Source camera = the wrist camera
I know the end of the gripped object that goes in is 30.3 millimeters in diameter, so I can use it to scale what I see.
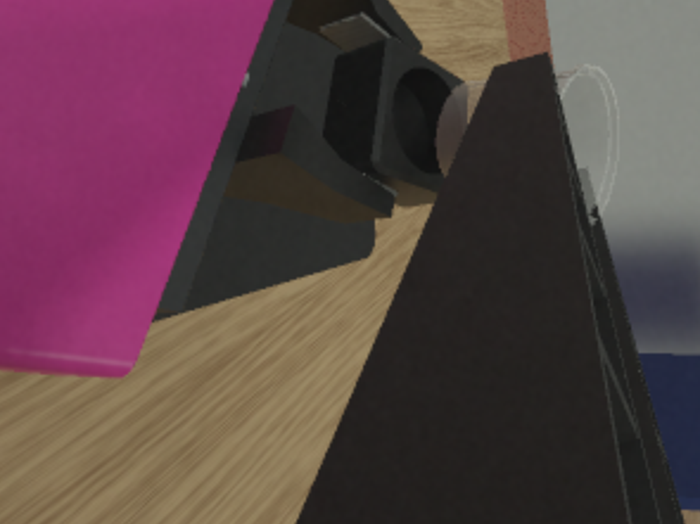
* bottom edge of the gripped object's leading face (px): (471, 187)
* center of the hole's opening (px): (430, 120)
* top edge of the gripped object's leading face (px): (470, 81)
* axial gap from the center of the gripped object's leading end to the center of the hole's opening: 16.0 mm
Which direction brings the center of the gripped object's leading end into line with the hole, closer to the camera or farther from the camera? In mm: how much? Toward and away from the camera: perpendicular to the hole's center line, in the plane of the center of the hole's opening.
4.2 mm farther
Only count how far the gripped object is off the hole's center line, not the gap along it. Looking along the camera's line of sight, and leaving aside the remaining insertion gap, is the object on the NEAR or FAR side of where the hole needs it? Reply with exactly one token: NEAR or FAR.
NEAR
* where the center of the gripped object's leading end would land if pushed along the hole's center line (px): (426, 144)
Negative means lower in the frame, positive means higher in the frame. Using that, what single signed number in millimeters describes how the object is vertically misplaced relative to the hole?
-6.9 mm
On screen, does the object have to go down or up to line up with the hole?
Up
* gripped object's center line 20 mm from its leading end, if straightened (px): (532, 120)
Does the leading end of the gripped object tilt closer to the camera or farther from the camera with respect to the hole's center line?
farther
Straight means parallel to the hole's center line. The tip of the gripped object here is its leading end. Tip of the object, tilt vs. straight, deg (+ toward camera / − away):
-4.1°
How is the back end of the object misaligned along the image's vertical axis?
Tilted down
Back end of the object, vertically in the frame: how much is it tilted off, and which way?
15.3°, down
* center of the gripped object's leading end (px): (470, 134)
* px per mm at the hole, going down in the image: 3.3
